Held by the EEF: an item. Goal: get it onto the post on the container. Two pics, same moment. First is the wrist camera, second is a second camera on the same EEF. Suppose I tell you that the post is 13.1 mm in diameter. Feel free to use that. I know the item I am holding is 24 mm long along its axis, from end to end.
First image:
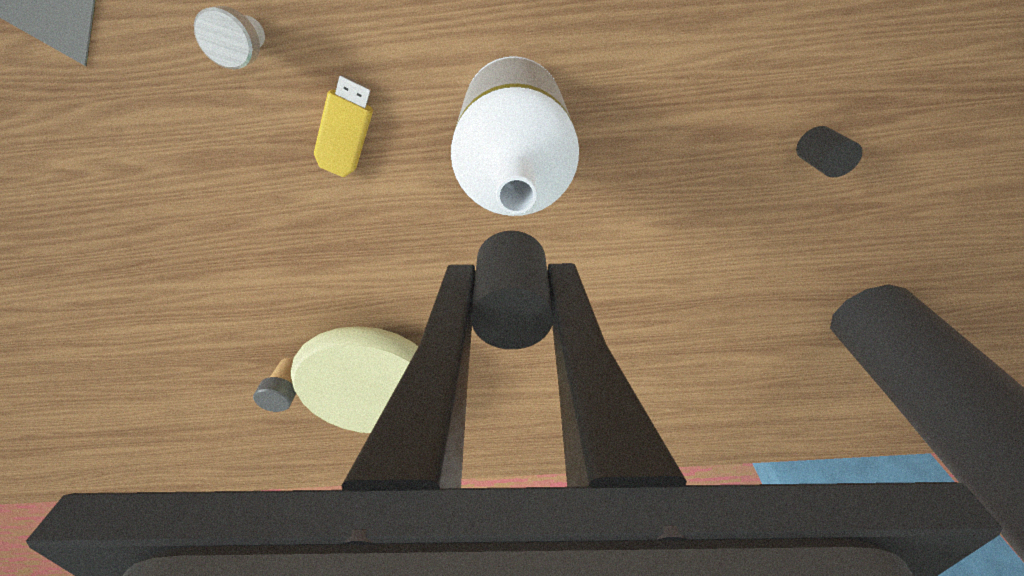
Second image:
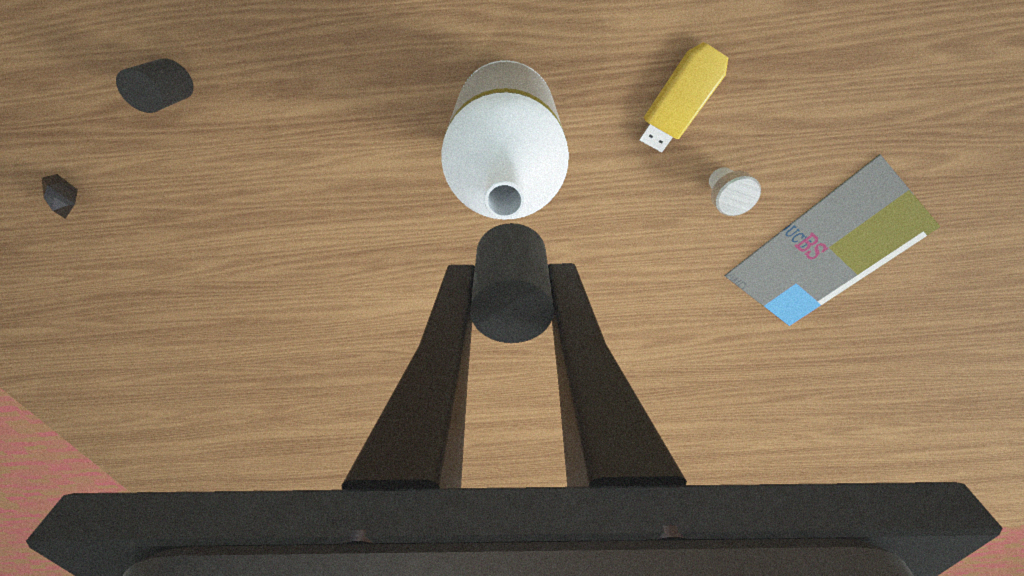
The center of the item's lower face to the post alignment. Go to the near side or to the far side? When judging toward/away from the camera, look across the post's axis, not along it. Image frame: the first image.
near side
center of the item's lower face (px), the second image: x=511, y=253
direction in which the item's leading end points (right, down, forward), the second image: [-0.01, -0.61, 0.79]
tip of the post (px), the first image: x=516, y=195
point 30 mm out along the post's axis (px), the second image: x=503, y=251
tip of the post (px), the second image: x=504, y=200
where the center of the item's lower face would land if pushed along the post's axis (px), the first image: x=510, y=201

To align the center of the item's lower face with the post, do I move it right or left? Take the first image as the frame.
right

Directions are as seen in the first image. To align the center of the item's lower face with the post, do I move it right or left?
right
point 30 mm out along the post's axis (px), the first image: x=518, y=246
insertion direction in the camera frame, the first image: [-0.01, -0.61, 0.79]
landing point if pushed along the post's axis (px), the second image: x=510, y=195
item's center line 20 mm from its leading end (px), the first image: x=511, y=310
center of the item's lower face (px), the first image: x=511, y=259

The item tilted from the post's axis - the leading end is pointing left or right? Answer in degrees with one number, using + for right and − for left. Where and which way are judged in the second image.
0

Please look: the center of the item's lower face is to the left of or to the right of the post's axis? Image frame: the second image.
right

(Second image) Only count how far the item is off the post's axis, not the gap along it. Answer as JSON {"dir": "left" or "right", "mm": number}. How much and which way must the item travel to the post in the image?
{"dir": "left", "mm": 2}

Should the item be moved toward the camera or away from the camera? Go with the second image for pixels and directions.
away from the camera

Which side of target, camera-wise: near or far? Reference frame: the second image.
Near.
